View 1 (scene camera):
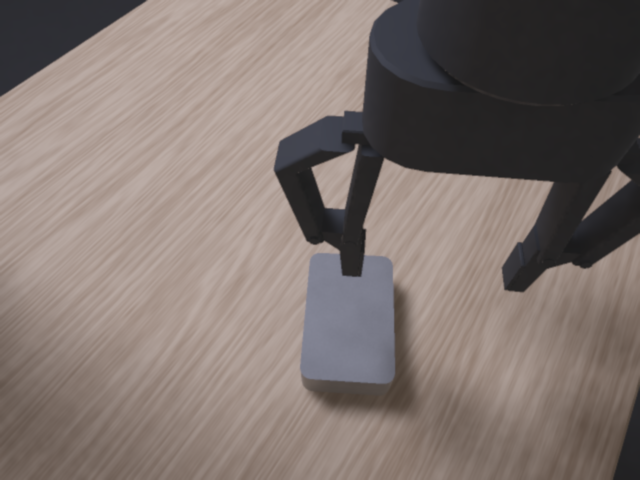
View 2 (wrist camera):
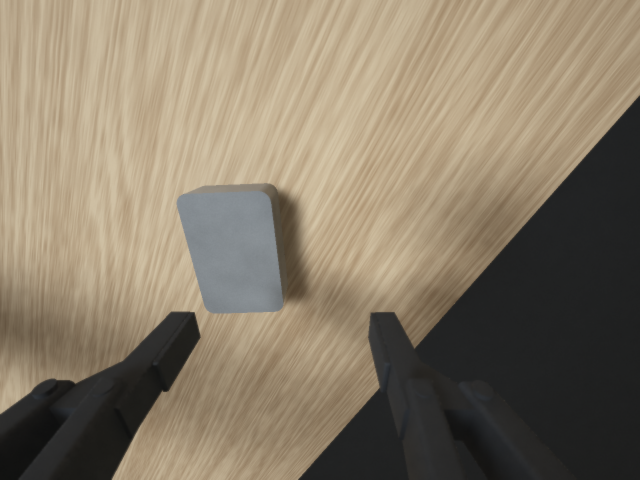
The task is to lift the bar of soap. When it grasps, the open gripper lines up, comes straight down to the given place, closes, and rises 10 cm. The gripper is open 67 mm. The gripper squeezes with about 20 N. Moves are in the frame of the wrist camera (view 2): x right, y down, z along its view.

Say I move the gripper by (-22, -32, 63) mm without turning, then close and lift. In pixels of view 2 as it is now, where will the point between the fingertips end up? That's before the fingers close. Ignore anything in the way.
(264, 241)

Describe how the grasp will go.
A finger hits the bar of soap on the way in.
